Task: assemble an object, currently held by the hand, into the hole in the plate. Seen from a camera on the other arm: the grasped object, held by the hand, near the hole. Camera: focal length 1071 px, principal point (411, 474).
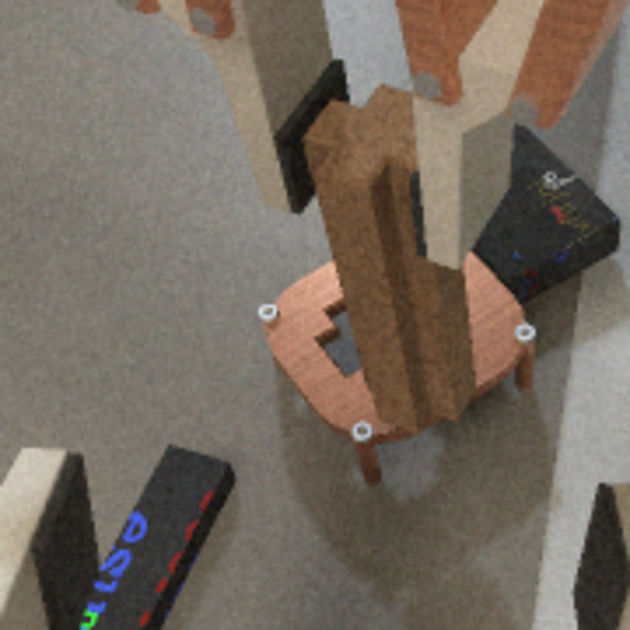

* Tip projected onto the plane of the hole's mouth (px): (424, 409)
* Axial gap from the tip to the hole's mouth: 8 mm
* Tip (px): (422, 390)
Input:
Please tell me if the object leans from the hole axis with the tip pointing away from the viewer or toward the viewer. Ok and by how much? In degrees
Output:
Toward, 1.0 degrees
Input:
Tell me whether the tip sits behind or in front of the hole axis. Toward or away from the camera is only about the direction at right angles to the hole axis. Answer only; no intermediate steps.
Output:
In front
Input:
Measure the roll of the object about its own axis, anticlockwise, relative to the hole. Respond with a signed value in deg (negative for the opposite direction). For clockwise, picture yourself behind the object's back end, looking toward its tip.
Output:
29.0
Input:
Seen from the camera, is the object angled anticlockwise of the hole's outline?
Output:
Yes
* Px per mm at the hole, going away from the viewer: 3.1
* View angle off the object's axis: 35.5 degrees
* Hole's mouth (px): (376, 330)
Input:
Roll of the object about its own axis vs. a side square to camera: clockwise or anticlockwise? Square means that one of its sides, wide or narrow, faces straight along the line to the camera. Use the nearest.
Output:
Clockwise
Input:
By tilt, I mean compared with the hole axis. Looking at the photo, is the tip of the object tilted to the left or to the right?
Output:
To the right.
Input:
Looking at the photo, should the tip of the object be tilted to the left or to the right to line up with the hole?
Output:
To the left.
